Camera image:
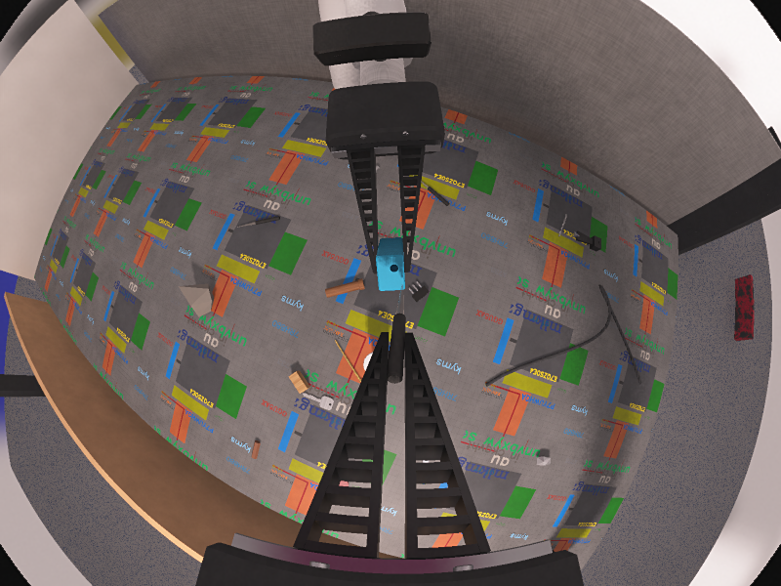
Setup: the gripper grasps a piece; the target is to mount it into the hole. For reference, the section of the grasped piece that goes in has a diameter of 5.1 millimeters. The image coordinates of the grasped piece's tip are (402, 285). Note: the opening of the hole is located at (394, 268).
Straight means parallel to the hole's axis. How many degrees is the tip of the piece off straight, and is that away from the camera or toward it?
2°, toward the camera
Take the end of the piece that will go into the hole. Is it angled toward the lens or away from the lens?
Toward the lens
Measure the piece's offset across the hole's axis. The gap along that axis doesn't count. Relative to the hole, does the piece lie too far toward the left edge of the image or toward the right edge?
It lies too far toward the right edge.
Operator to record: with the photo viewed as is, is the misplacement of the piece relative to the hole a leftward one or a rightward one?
Rightward
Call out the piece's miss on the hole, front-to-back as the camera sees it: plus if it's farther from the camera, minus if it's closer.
+9.3 mm
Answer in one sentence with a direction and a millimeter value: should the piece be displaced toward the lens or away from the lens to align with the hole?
It should be displaced 9.3 mm toward the lens.
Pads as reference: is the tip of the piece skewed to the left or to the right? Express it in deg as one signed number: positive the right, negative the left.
3
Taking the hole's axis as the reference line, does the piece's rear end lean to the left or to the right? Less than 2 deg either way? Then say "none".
left
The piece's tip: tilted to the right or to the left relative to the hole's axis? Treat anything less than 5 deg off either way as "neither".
neither
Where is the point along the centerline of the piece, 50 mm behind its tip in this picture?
(398, 328)
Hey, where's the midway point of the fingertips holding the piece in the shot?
(396, 339)
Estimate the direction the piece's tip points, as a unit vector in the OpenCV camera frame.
[0.07, -0.49, 0.87]
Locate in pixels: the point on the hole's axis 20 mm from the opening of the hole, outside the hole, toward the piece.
(393, 280)
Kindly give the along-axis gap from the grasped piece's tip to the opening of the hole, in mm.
7.9 mm
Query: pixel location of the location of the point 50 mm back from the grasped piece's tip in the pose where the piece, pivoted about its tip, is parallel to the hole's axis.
(403, 326)
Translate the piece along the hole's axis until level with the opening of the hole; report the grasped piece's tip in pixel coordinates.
(402, 280)
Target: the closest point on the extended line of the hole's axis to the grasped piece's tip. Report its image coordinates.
(393, 272)
